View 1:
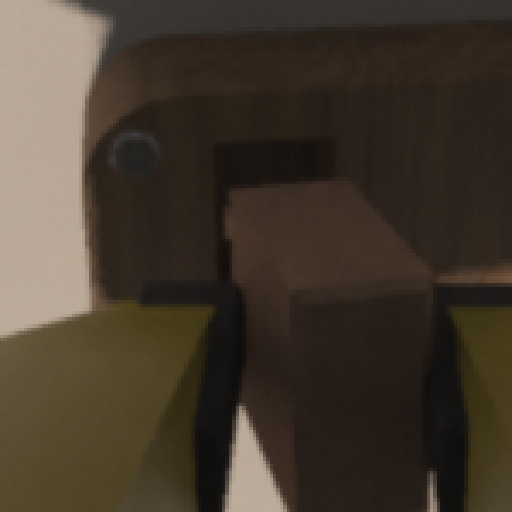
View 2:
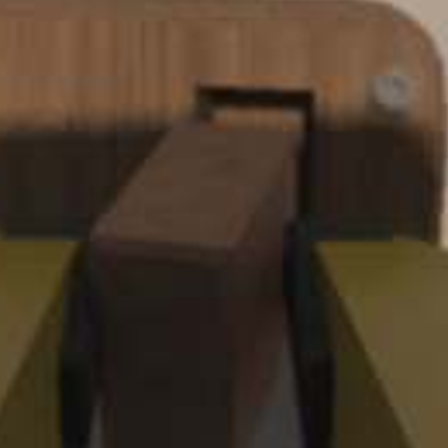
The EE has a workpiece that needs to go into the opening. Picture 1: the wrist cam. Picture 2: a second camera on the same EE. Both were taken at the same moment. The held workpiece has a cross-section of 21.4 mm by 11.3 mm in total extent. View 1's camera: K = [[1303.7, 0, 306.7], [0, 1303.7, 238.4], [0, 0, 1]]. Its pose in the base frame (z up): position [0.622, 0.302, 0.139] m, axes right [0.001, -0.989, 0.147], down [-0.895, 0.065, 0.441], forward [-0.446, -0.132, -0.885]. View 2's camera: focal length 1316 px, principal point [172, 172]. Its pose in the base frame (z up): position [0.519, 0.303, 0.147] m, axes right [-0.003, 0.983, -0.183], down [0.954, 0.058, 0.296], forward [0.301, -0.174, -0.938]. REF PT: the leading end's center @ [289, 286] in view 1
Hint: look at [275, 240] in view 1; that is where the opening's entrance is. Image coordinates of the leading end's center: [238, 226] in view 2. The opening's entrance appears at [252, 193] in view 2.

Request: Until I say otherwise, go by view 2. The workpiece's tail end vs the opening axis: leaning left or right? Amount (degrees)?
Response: Left, 3.1°
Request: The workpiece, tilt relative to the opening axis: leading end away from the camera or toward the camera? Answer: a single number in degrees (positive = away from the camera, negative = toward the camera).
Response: -7.4
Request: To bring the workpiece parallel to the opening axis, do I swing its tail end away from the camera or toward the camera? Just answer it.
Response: Toward
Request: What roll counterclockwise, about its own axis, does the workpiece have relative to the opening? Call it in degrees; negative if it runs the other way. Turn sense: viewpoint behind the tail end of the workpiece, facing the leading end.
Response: 0.0
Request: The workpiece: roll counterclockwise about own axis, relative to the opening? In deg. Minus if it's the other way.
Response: 0.0
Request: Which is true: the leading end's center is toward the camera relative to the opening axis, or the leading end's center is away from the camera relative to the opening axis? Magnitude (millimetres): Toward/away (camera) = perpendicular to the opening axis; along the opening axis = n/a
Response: 0.0 mm
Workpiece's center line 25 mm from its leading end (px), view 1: [361, 405]
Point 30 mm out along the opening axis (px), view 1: [321, 400]
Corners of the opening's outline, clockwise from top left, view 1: [213, 143], [335, 136], [333, 329], [219, 338]
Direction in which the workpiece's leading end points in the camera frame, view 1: [-0.24, -0.34, 0.91]
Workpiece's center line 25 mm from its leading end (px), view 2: [165, 360]
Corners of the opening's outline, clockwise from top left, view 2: [194, 84], [316, 90], [308, 298], [192, 290]
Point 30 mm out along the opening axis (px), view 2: [206, 308]
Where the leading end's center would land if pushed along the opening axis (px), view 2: [252, 193]
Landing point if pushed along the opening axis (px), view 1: [276, 240]
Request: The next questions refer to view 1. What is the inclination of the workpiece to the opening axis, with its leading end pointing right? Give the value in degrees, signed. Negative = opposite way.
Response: -6.7
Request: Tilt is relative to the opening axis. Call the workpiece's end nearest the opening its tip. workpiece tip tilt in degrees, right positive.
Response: -6.7
